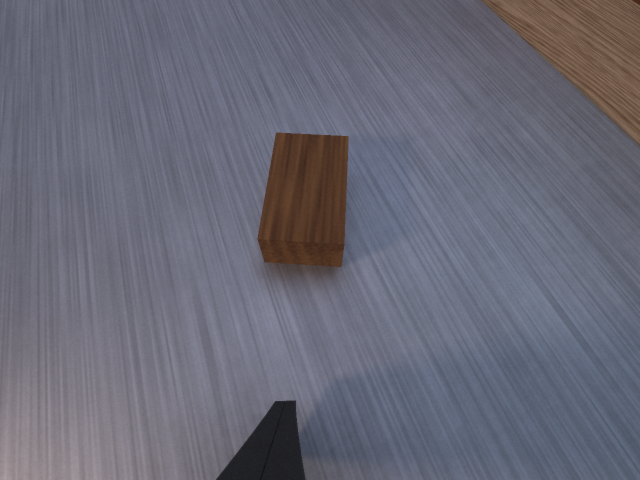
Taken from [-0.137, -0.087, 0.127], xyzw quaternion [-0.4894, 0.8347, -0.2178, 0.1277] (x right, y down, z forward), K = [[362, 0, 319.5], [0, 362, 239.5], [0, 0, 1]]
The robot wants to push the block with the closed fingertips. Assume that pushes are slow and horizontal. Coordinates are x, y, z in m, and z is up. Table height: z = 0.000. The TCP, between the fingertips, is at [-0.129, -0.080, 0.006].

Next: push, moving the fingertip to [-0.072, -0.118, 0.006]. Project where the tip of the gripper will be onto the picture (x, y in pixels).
[306, 231]

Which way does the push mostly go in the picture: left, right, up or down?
up

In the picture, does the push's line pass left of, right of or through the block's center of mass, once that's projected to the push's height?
Through it

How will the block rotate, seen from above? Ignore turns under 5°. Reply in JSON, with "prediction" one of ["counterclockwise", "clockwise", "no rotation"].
{"prediction": "no rotation"}
